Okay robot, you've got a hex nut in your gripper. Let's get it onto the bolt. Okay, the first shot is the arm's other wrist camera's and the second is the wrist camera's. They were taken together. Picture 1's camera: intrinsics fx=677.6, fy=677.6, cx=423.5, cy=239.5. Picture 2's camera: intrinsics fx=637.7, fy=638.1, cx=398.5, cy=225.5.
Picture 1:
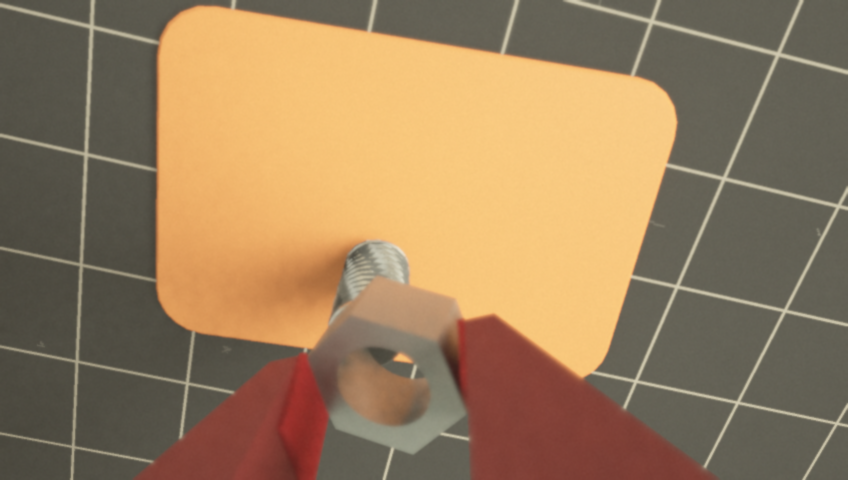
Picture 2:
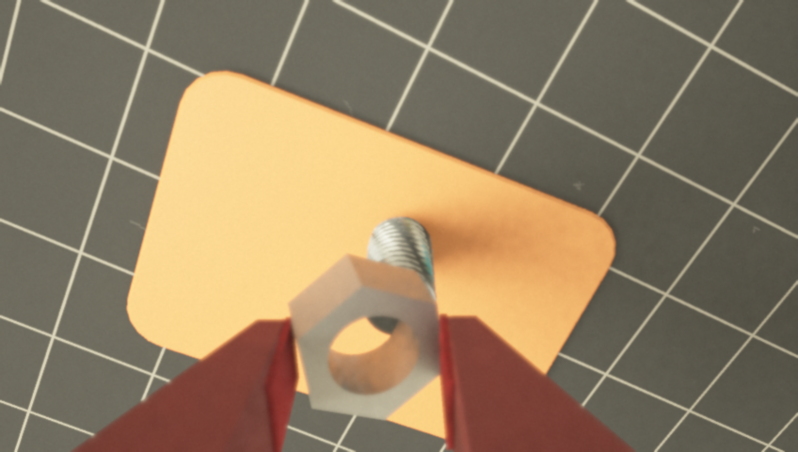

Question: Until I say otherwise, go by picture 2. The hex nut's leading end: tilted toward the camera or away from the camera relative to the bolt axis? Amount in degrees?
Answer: Away, 1°
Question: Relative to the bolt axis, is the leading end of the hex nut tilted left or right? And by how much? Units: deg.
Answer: Left, 16°
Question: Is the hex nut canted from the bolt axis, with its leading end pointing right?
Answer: No
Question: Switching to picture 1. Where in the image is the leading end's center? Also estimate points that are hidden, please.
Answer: (406, 342)
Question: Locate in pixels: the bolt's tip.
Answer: (366, 336)
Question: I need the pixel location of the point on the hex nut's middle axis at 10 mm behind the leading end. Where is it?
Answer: (389, 374)
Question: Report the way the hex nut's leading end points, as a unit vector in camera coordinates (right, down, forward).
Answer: [0.27, -0.44, 0.86]
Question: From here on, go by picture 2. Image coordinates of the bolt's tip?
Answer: (399, 306)
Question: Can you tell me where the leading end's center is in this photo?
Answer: (358, 318)
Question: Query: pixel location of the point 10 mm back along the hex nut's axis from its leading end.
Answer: (369, 345)
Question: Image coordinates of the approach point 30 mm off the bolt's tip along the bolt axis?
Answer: (398, 400)
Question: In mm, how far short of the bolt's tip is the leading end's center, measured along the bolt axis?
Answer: 5 mm
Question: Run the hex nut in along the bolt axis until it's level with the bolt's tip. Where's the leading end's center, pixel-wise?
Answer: (360, 305)
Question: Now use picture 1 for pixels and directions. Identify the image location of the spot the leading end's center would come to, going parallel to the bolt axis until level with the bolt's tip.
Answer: (407, 328)
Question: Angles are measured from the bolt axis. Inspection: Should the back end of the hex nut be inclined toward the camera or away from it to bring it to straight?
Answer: The back end should be inclined 6° toward the camera.
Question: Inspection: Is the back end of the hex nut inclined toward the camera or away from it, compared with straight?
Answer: The back end is inclined 6° away from the camera.
